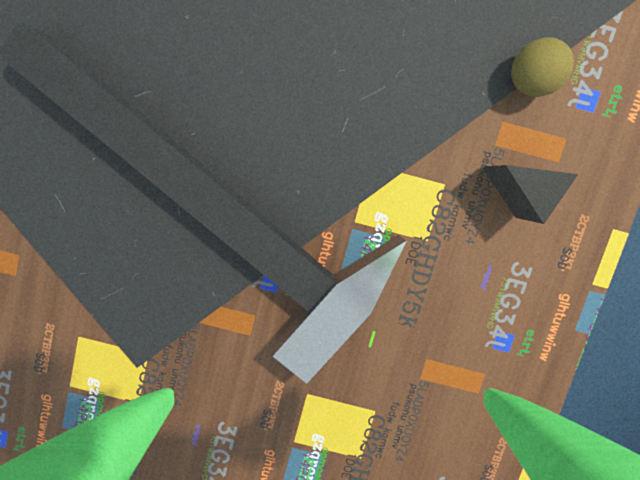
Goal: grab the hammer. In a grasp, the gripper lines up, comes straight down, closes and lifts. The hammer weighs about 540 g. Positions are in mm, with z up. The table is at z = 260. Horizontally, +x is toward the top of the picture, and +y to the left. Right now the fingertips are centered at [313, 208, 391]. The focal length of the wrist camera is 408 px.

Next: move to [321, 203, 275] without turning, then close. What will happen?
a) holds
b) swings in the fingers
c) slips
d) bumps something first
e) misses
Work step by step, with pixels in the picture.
Open fingertips: [248, 285] and [420, 284]
Their height above the table: 15 mm
Way in: clear.
The fingers overlap it by 12 mm from their tips.
They meet a corner or a slope.
That's too steep for friction to hold.
Answer: c

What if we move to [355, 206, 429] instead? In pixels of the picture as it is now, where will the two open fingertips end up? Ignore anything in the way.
[113, 314] and [565, 314]

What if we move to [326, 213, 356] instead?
[190, 324] and [442, 324]

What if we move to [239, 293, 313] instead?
[80, 442] and [269, 443]

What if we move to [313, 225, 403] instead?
[105, 416] and [443, 417]

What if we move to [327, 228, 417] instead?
[62, 399] and [449, 400]

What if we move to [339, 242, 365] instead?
[108, 300] and [376, 299]

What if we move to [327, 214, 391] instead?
[153, 356] and [468, 356]
